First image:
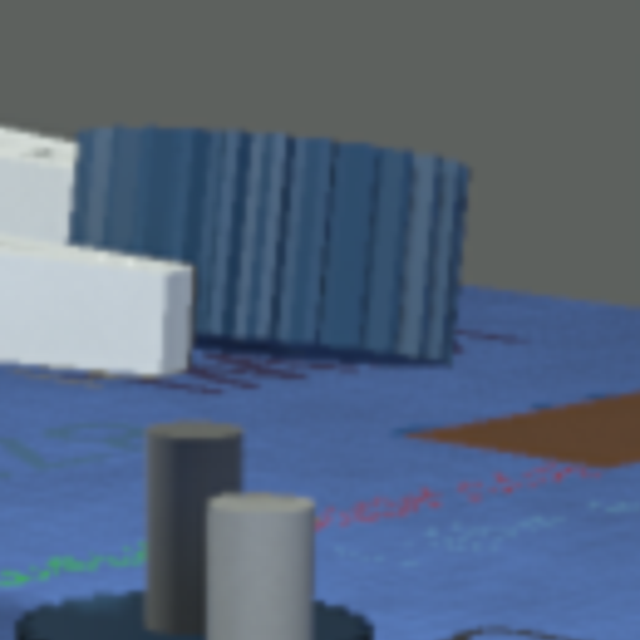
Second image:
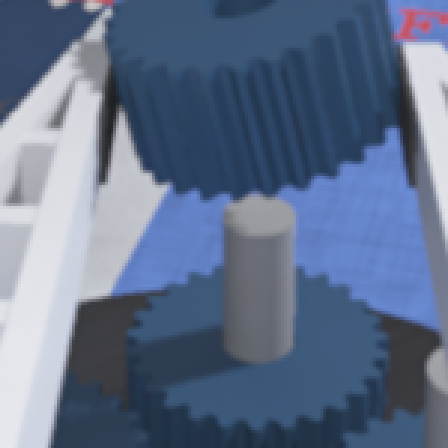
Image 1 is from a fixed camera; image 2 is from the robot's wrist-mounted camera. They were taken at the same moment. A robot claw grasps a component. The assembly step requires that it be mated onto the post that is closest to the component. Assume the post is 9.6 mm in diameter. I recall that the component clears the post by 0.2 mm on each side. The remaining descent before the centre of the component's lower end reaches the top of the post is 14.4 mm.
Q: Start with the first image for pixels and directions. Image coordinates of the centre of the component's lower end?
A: [255, 347]

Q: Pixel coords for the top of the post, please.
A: [261, 503]

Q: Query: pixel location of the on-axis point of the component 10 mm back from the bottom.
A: [265, 236]

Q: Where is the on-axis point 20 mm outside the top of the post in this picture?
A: [262, 283]

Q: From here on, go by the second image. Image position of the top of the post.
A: [258, 215]

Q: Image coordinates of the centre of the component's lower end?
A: [270, 118]

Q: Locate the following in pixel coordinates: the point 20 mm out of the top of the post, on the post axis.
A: [259, 80]

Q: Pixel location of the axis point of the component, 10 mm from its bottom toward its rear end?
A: [253, 51]

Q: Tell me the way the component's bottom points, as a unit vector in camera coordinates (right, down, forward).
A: [0.21, 0.91, 0.36]

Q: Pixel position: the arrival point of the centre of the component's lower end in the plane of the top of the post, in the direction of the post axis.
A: [269, 215]

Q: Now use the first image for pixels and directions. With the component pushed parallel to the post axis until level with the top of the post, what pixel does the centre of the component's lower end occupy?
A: [254, 505]

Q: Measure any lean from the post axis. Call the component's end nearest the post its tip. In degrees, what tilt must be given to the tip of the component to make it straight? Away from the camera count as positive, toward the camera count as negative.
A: +11.7°

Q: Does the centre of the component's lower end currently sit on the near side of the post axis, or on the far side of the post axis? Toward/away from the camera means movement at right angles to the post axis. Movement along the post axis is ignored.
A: Near side

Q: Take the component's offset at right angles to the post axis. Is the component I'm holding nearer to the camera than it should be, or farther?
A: It's nearer than it should be.

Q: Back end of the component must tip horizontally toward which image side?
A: Left

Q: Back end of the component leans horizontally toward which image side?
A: Right

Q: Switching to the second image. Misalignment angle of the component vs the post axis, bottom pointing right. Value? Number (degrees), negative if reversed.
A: +12.6
